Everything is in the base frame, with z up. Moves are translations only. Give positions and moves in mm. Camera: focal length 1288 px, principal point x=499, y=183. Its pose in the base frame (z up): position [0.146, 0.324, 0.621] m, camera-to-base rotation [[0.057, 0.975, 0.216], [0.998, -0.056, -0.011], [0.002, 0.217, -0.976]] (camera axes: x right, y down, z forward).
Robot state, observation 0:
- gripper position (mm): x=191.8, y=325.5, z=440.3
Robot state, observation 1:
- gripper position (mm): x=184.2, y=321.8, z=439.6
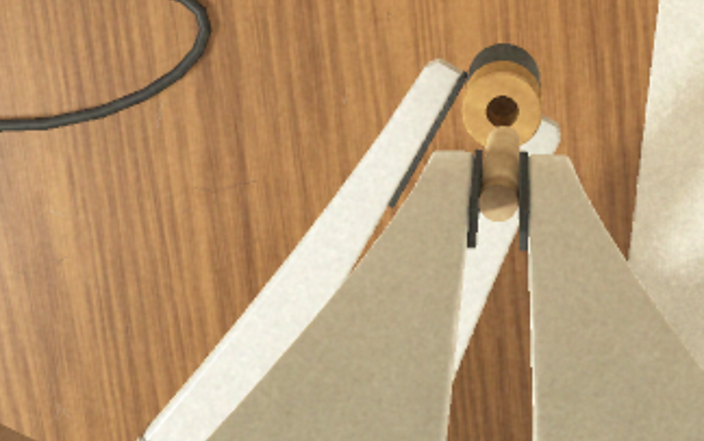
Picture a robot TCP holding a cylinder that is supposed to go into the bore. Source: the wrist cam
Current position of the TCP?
x=184.2, y=321.8, z=439.6
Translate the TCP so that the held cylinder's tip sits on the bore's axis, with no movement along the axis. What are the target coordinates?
x=182.9, y=321.5, z=439.7
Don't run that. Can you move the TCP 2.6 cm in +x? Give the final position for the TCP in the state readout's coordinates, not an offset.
x=210.2, y=321.8, z=439.6
